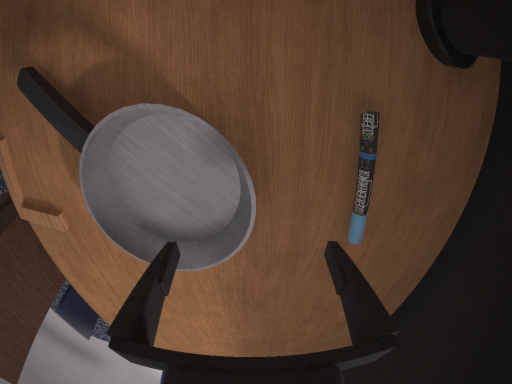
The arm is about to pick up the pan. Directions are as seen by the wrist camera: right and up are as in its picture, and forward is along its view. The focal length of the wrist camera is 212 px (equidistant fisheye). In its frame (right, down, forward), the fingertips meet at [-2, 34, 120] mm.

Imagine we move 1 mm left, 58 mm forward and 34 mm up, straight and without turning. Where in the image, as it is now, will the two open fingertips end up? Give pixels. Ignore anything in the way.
[200, 191] and [303, 191]

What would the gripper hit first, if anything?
Nothing

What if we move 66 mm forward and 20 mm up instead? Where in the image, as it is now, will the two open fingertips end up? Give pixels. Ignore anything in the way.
[203, 207] and [303, 207]

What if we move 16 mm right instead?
[203, 249] and [348, 246]

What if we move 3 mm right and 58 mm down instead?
[191, 327] and [321, 325]

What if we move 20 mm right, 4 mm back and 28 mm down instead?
[212, 294] and [352, 287]
